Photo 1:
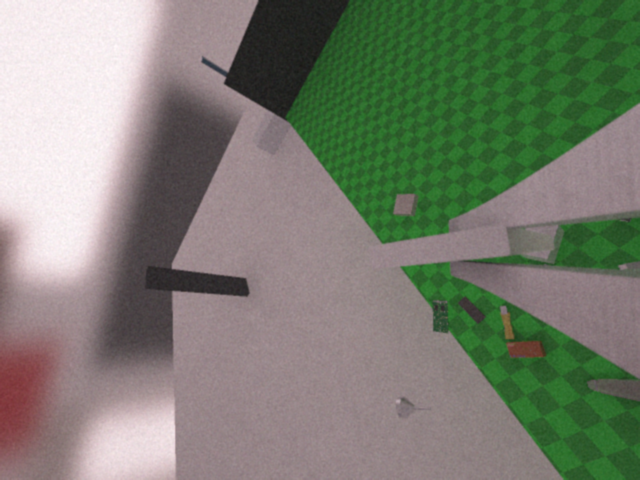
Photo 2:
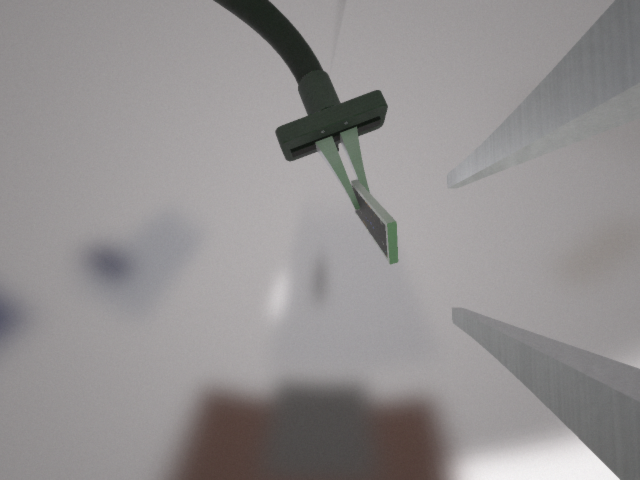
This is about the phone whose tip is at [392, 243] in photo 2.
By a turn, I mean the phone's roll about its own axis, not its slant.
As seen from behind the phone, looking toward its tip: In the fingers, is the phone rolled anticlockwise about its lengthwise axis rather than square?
Yes
